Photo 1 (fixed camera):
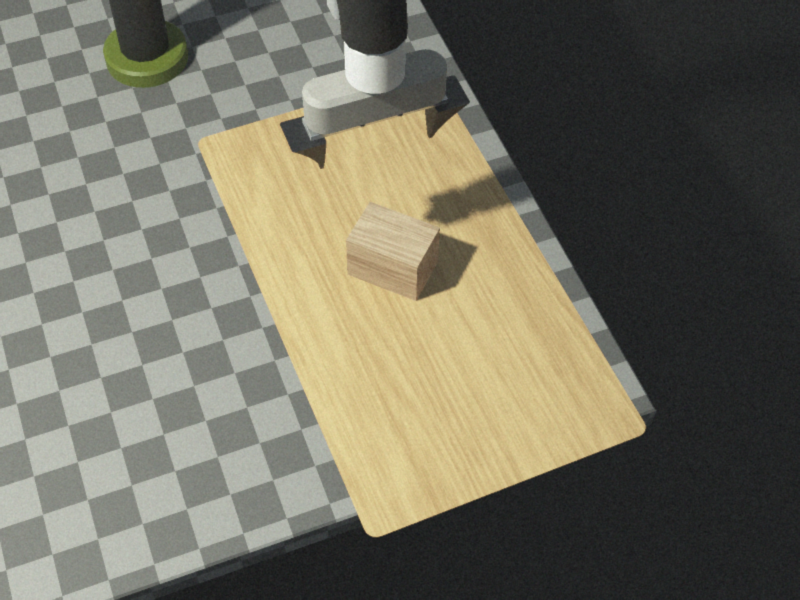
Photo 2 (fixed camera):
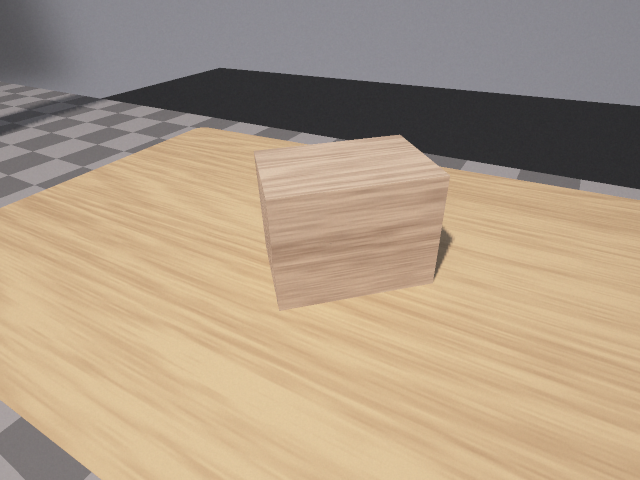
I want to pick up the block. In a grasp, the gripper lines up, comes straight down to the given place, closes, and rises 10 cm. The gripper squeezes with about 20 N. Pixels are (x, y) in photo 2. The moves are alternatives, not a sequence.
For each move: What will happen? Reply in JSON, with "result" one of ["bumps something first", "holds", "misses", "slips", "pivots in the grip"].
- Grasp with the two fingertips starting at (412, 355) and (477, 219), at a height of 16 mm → {"result": "slips"}
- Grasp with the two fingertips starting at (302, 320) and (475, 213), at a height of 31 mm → {"result": "slips"}
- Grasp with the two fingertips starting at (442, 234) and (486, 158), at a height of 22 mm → {"result": "bumps something first"}
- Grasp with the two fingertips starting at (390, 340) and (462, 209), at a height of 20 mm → {"result": "slips"}
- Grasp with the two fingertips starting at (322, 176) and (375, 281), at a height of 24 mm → {"result": "holds"}
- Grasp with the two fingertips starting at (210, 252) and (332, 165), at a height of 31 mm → {"result": "slips"}
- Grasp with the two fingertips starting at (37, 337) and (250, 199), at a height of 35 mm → {"result": "bumps something first"}
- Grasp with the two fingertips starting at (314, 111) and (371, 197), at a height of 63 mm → {"result": "misses"}
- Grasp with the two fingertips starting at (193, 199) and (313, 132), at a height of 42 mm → {"result": "misses"}
